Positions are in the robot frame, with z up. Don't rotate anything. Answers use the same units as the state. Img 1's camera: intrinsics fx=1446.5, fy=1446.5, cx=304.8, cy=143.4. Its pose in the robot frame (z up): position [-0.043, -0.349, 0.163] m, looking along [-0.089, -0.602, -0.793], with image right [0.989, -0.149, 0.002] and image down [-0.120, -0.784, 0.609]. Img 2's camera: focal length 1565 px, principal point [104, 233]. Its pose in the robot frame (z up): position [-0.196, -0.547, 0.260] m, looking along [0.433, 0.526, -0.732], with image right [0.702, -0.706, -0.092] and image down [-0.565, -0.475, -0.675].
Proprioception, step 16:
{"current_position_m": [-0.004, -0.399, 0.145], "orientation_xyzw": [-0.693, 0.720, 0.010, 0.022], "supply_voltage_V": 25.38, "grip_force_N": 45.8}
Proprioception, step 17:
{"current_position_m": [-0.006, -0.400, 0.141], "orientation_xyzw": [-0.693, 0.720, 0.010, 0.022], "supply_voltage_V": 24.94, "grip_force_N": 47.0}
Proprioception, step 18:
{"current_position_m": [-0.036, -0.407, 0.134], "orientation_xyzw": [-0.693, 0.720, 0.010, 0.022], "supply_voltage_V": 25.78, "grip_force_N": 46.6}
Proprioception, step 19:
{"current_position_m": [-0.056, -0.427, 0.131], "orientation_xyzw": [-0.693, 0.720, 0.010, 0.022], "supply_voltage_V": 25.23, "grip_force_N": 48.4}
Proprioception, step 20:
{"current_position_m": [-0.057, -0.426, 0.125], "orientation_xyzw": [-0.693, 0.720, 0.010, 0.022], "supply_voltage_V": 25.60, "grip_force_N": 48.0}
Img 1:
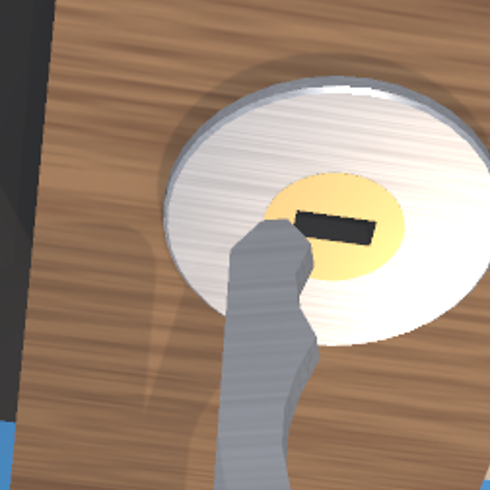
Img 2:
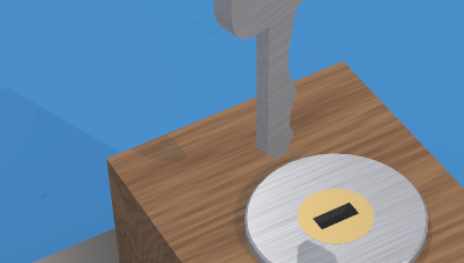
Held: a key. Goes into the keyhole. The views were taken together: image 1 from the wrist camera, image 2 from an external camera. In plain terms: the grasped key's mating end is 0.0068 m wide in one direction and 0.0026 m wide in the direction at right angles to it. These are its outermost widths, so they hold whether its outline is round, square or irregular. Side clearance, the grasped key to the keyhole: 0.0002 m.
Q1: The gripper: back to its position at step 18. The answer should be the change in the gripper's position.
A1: [0.021, 0.019, 0.009]
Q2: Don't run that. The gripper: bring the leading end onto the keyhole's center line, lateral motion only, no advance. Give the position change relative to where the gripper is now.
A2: [0.003, -0.010, 0.000]
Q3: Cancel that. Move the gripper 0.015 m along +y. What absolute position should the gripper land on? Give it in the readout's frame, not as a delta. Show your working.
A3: Now at [-0.057, -0.426, 0.125]
Move by [0.000, 0.015, 0.000]
x: -0.057 + 0.000 = -0.057
y: -0.426 + 0.015 = -0.411
z: 0.125 + 0.000 = 0.125
So: [-0.057, -0.411, 0.125]
